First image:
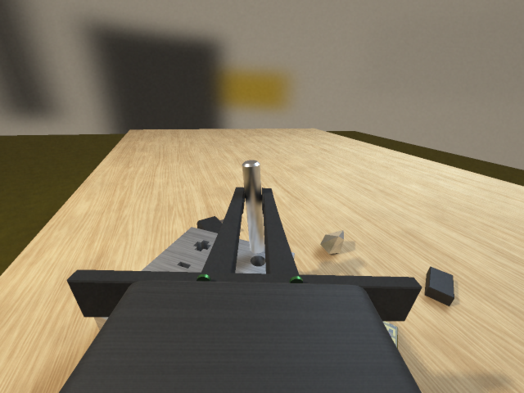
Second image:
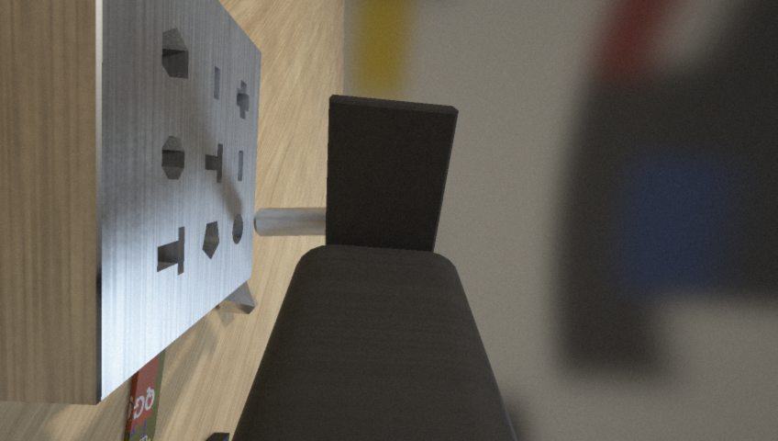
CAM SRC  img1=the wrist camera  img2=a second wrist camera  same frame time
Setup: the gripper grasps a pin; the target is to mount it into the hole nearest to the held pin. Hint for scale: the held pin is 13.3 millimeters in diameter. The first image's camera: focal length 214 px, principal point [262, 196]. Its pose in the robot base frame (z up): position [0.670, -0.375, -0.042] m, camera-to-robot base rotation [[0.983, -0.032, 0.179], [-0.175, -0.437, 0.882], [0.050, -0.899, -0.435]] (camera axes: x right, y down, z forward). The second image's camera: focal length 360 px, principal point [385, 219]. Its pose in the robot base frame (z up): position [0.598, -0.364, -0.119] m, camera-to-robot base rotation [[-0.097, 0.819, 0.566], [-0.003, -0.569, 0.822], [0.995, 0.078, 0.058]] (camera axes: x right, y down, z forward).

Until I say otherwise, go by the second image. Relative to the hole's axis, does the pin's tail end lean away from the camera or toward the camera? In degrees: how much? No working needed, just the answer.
Toward, 3°

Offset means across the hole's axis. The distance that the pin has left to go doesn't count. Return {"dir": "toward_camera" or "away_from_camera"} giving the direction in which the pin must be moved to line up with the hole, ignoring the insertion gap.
{"dir": "toward_camera"}

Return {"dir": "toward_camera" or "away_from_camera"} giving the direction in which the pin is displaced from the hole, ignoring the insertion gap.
{"dir": "away_from_camera"}

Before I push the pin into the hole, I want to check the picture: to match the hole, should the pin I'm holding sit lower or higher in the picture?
lower

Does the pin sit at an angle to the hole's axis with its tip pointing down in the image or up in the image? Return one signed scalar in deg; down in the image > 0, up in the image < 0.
+5

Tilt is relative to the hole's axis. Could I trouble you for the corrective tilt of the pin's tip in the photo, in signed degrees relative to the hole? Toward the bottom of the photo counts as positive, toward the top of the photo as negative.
-5°

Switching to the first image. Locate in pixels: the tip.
[257, 249]

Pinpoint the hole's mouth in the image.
[258, 260]

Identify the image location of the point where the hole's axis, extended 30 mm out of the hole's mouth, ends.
[259, 232]

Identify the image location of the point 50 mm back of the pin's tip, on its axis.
[253, 199]

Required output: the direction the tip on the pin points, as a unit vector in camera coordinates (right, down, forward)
[0.05, 0.90, 0.43]

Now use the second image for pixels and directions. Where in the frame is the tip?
[257, 222]

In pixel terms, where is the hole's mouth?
[237, 229]

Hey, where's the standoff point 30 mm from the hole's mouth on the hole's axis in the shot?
[305, 234]

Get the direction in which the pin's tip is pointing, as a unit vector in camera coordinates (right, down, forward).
[-1.00, 0.02, -0.02]

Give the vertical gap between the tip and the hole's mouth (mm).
6.7 mm

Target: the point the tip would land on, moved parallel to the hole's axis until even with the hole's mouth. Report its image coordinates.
[242, 221]

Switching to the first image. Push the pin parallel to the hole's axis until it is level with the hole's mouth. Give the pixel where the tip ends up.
[257, 255]

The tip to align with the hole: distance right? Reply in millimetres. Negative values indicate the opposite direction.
+1.0

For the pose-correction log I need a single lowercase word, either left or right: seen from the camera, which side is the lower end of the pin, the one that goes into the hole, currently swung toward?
right

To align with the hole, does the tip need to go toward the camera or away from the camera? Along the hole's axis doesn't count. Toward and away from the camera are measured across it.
Toward
